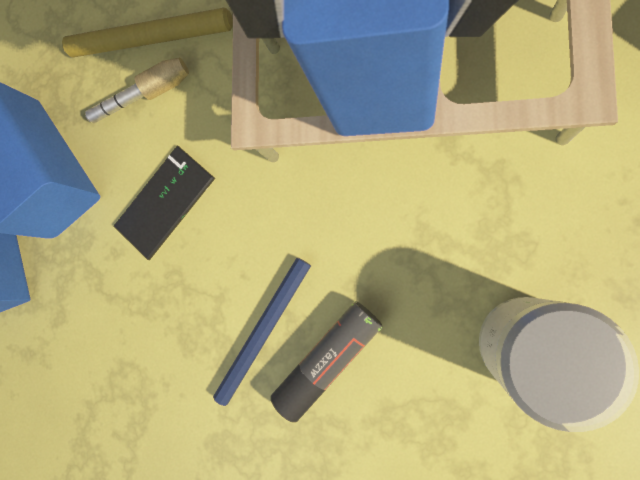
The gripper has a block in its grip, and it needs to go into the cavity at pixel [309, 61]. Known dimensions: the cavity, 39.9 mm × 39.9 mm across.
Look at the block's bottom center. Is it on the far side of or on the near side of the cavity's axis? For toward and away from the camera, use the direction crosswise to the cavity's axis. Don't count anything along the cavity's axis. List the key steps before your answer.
Bottom at (382, 85), cavity at (309, 61)
Gap along the axis ≈ 2.0 mm
Pushed straight in, it lands at (383, 88)
Its miss has a component of 52.7 px to the near side
Scale that way ≈ 2.74 px/mm
Offset = 52.7 / 2.74 = 19.2 mm
So: near side
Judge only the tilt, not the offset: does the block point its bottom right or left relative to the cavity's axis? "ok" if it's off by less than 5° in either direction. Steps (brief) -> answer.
Bottom at (382, 85)
30 mm back along its center line: (374, 38)
If it were straight, that would be at (374, 37)
The difference has a component of 0.0 px left
At about 3.89 px/mm, that's 0.0 / 3.89 = 0.0 mm
Its top leans asin(0.0 / 30) = 0° that way
So: ok
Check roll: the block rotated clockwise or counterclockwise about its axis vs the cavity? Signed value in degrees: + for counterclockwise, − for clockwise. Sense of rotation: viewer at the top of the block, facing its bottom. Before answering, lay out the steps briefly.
Across its bottom, its midline runs from (334, 90) to (433, 81)
Matched to the cavity, that would run from (334, 90) to (433, 81)
So it's rolled about 0°
So: 0
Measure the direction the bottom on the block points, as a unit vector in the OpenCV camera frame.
[0.21, 0.08, 0.97]
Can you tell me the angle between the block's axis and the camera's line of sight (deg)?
24°
